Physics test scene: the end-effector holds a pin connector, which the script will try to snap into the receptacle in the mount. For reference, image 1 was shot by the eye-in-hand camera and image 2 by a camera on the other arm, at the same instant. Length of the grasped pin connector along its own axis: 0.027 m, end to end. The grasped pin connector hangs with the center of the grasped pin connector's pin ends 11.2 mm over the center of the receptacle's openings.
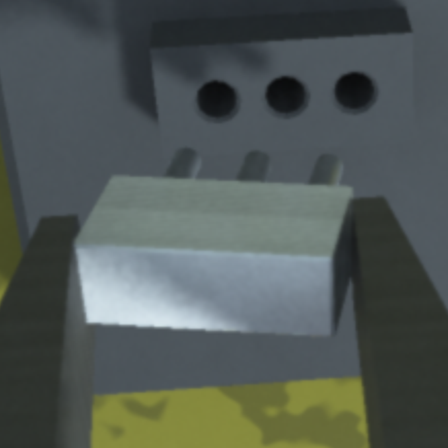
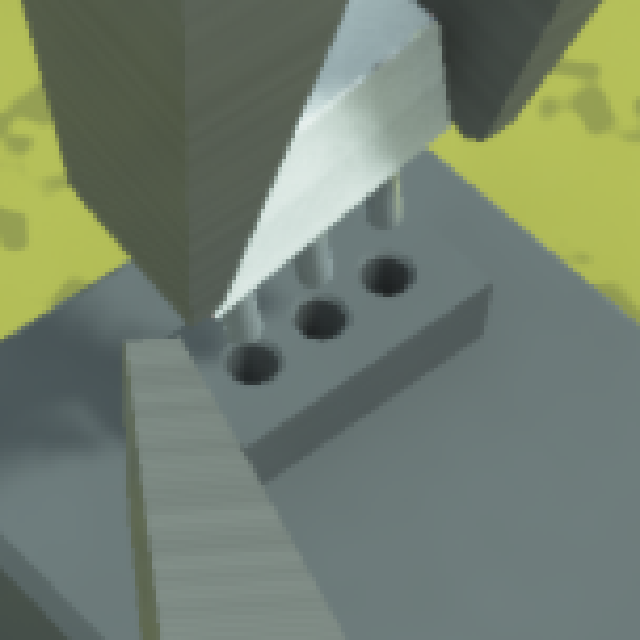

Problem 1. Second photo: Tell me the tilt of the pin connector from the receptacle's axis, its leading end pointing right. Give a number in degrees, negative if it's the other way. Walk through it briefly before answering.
Leading end at (314, 272)
10 mm back along its center line: (300, 206)
If it were straight, that would be at (321, 192)
The difference has a component of 19.2 px left
At about 12.3 px/mm, that's 19.2 / 12.3 = 1.6 mm
Its rear end leans asin(1.6 / 10) = 9° that way, so its leading end points right
Answer: 9

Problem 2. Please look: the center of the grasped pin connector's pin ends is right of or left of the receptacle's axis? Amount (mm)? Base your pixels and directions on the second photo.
Left, 0.8 mm

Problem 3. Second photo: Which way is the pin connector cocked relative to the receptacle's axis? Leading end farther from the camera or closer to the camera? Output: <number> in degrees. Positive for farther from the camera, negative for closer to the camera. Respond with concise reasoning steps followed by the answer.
Leading end at (314, 272)
10 mm back along its center line: (300, 206)
If it were straight, that would be at (321, 192)
The difference has a component of 13.9 px closer to the camera
At about 9.19 px/mm, that's 13.9 / 9.19 = 1.5 mm
Its rear end leans asin(1.5 / 10) = 9° that way, so its leading end points farther from the camera
Answer: 9

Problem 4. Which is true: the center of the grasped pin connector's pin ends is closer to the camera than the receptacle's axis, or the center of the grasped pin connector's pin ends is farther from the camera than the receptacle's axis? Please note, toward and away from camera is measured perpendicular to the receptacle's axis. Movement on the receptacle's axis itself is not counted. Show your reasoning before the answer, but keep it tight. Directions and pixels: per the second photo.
The second photo: leading end at (314, 272), receptacle at (319, 316)
The first photo: leading end at (257, 163), receptacle at (285, 96)
Let g be the gap along the axis, d the offset away from the second photo's camera, and s the offset to the right in the second photo
s ≈ -0.8 mm
In the second photo it looks 3.7 mm out along the axis: 0.64 g + 0.77 d = 3.7
In the first photo it looks 7.0 mm out along the axis: 0.43 g - 0.62 d + 0.66 s = 7.0
Solving: g = 11.1 mm, d = -4.4 mm
Answer: Closer

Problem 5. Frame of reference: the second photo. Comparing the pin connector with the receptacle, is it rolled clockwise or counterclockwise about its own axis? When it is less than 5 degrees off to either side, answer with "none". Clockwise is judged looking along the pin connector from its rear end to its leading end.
none
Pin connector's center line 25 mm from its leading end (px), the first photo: (208, 283)
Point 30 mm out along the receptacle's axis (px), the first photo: (297, 226)
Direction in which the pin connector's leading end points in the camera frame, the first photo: [0.13, -0.58, 0.81]
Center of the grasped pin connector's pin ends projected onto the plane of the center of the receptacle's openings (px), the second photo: (307, 353)
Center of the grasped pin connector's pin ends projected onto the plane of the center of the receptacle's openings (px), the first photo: (255, 118)

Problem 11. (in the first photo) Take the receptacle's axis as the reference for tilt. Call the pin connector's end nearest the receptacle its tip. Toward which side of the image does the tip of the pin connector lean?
Right

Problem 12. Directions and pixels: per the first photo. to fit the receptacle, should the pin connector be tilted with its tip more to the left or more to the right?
left
